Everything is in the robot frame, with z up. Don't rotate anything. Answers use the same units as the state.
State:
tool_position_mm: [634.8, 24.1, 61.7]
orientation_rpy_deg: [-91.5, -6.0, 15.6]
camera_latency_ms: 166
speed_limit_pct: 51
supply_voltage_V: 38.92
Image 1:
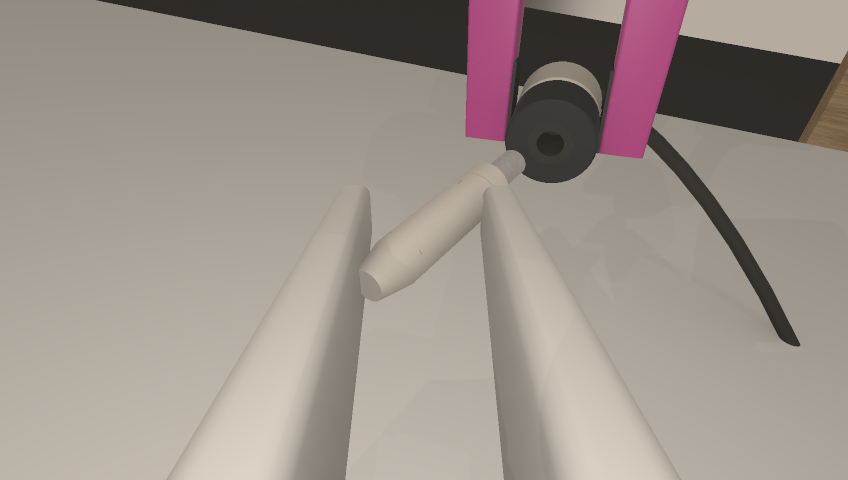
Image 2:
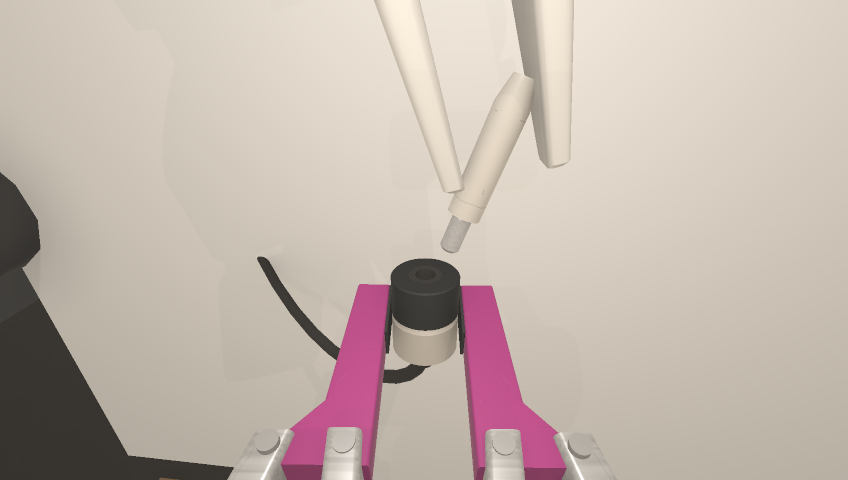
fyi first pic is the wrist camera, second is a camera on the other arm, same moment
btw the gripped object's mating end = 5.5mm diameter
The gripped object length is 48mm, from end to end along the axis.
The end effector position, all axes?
[634.8, 24.1, 61.7]
